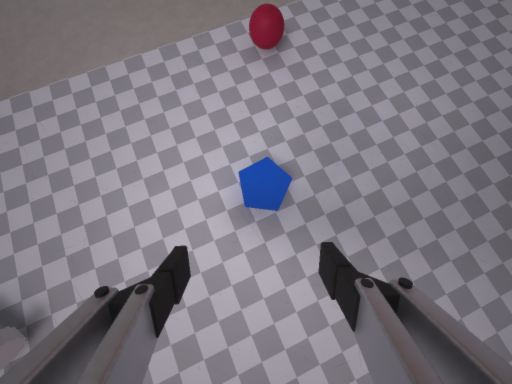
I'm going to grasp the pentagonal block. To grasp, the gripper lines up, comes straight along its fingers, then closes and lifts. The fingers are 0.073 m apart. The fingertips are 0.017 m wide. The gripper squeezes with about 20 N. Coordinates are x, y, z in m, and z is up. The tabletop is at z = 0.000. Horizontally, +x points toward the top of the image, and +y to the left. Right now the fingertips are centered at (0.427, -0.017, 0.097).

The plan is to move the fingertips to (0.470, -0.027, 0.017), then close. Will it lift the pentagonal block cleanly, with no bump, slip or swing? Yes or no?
No
